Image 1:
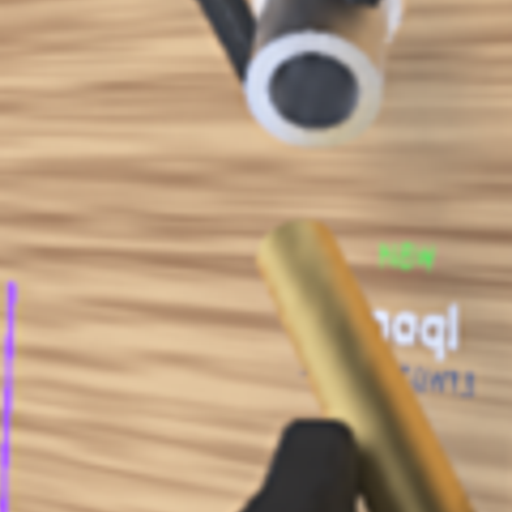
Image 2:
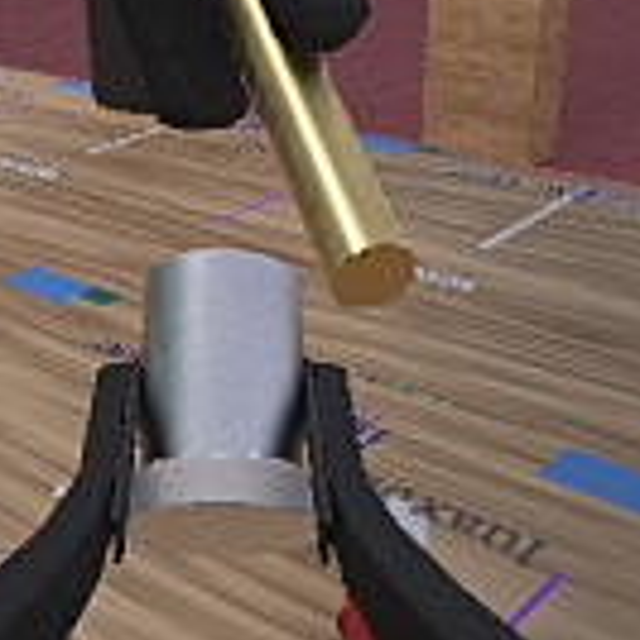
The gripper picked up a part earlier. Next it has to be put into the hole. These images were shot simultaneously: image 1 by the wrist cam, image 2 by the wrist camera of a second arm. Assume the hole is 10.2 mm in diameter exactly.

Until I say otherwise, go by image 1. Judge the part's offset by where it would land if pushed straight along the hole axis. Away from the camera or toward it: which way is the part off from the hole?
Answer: away
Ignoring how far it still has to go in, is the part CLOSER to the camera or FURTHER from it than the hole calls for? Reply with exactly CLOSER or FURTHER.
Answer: FURTHER
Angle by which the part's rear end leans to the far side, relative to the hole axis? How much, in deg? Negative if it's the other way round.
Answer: -4
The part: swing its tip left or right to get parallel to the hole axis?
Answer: right
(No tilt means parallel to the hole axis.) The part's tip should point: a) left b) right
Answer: b
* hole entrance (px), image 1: (313, 91)
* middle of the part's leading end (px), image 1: (296, 253)
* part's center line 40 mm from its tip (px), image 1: (412, 496)
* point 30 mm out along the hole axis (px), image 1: (287, 262)
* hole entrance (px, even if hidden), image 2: (222, 287)
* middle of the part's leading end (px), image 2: (373, 277)
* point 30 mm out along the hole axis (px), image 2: (222, 31)
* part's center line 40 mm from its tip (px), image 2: (276, 55)
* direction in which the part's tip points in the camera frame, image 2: [0.20, 0.75, -0.63]
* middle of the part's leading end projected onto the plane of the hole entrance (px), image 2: (375, 328)
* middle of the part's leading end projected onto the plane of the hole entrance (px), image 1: (301, 222)
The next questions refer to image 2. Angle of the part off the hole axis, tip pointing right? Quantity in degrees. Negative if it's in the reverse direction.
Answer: +14
